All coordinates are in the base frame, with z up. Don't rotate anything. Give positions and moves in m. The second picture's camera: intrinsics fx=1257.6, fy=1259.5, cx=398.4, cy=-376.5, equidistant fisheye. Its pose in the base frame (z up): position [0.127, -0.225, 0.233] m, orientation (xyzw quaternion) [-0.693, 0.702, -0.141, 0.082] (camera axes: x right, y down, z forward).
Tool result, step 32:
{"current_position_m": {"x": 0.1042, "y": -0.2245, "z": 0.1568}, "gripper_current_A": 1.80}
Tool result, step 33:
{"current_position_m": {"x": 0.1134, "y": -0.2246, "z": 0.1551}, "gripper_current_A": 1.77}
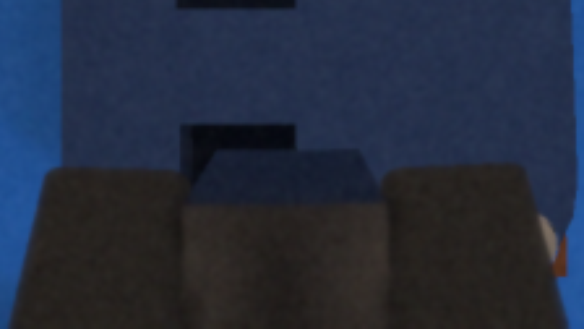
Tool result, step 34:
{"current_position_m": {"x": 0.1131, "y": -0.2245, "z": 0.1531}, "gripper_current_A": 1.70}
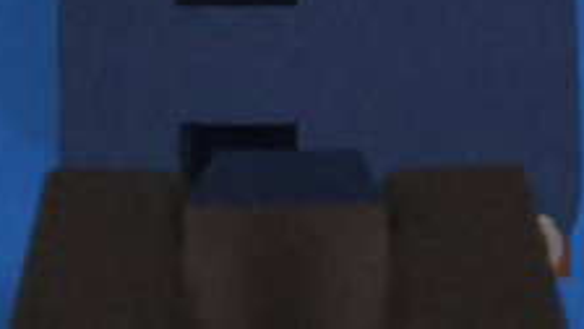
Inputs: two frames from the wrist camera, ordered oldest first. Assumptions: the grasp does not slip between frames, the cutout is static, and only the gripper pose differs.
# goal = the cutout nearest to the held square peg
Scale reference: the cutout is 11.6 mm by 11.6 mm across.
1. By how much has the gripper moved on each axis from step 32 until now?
{"x": 0.0089, "y": 0.0000, "z": -0.0037}

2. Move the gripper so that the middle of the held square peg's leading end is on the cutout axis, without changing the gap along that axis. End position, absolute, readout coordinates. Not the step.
{"x": 0.1133, "y": -0.2195, "z": 0.1531}

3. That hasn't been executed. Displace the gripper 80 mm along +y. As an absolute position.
{"x": 0.1131, "y": -0.1445, "z": 0.1531}
